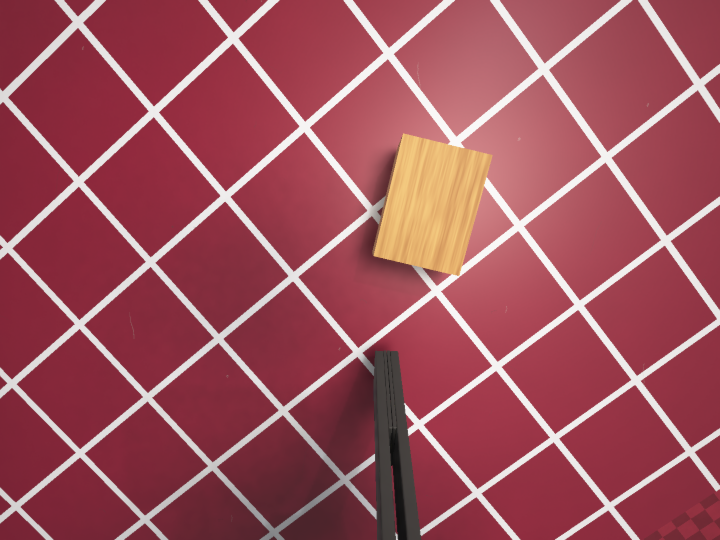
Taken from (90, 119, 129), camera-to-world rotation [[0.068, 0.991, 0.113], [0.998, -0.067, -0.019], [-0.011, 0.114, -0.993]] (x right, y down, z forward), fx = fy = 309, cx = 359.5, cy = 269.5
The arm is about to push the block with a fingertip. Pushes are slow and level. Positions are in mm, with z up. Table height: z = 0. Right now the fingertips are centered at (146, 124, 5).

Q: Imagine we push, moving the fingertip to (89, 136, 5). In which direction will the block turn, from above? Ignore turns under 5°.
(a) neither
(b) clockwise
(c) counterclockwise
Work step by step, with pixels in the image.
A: The push goes from (385, 369) to (407, 228).
In the image, it goes mostly up.
The center of mass is at (426, 208).
The push's line passes left of the center of mass.
Pushing up, left of the center of mass, turns it clockwise.
Answer: b

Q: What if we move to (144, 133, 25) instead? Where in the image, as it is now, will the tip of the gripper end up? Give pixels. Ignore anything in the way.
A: (413, 385)

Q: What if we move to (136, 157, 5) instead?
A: (462, 339)

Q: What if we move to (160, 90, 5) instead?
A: (305, 403)
